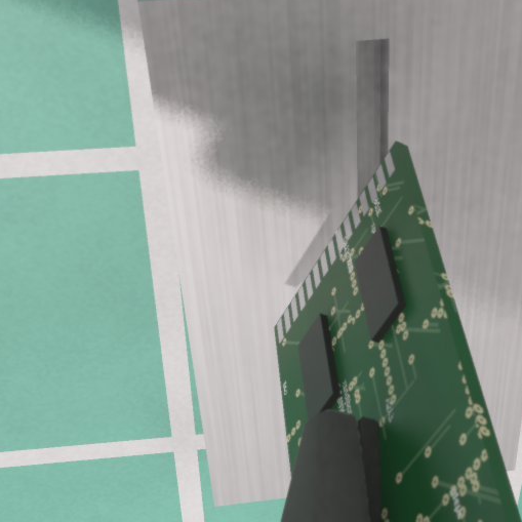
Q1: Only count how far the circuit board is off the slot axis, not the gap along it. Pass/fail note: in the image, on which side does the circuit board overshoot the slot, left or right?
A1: Left
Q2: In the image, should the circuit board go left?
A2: No
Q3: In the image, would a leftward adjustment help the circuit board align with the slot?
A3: No
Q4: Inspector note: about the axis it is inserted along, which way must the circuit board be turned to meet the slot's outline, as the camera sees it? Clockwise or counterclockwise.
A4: counterclockwise
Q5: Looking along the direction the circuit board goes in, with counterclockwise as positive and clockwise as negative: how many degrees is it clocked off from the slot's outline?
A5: -29°
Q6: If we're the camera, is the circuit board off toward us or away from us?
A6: away from us
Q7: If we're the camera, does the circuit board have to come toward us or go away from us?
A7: toward us
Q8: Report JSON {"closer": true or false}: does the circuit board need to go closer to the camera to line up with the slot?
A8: {"closer": true}
